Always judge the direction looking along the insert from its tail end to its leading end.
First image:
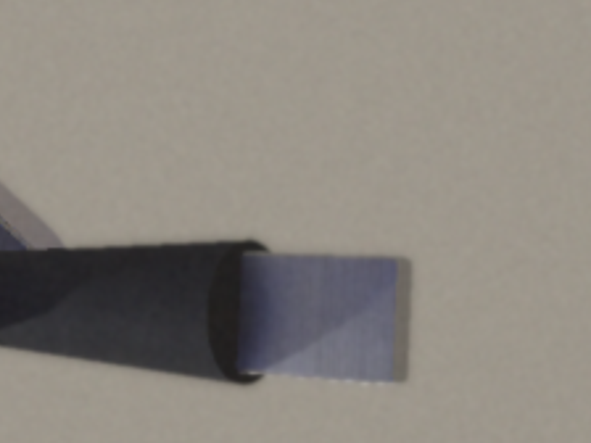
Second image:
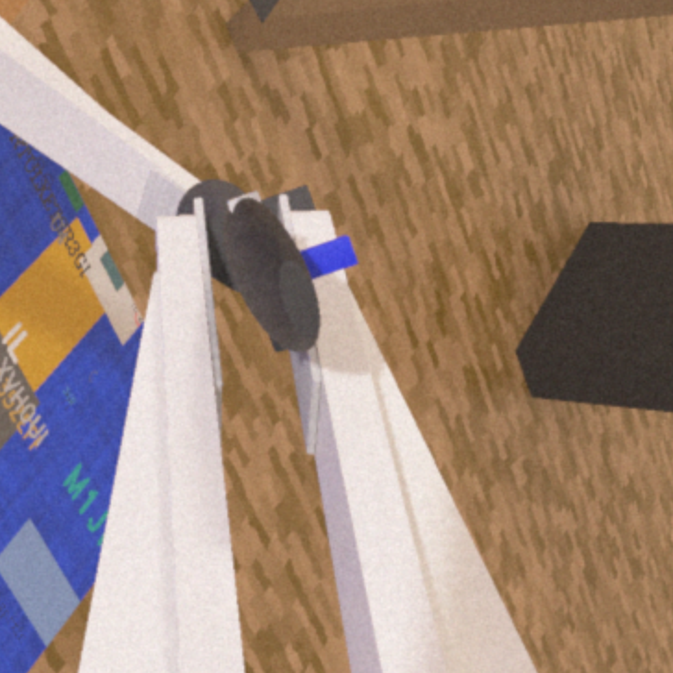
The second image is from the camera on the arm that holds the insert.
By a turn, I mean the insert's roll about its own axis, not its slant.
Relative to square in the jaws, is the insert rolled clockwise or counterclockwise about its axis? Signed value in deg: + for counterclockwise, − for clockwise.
17.1
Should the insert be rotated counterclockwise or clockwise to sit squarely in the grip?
Clockwise
